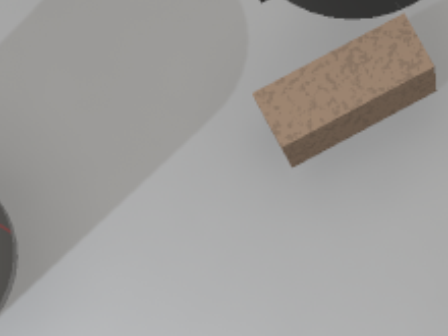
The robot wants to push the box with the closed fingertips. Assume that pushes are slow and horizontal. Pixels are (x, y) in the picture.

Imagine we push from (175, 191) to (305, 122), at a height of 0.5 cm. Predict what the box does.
It slides along with almost no turn.
